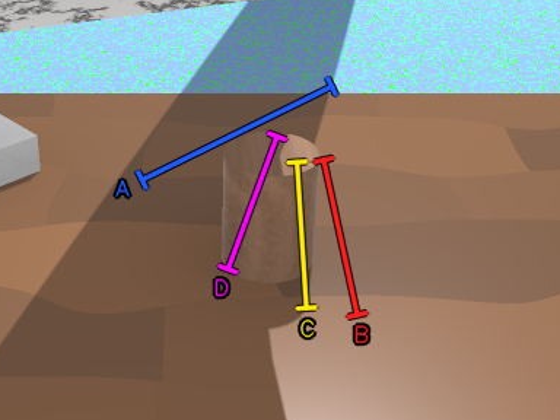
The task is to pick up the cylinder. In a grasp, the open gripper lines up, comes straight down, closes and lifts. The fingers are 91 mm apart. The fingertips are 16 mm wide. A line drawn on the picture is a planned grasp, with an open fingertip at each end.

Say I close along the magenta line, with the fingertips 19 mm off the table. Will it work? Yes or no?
Yes
